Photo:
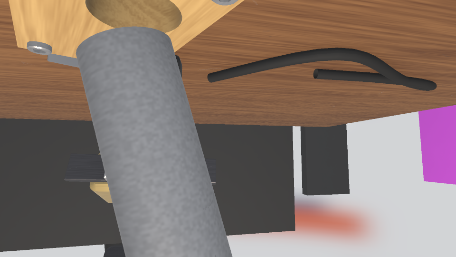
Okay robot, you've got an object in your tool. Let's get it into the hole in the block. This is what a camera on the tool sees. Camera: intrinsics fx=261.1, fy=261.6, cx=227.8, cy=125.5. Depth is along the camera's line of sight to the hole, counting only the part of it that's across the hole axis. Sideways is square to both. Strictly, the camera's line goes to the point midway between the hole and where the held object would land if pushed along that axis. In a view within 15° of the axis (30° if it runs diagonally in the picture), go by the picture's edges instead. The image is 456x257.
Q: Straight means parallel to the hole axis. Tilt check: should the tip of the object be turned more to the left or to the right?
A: right

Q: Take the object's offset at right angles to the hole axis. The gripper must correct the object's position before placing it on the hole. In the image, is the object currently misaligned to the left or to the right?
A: To the left

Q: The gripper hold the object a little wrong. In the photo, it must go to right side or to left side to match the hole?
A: Right side

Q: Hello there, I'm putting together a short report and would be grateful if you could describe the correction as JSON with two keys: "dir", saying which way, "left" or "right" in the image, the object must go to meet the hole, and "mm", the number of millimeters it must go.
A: {"dir": "right", "mm": 1.7}
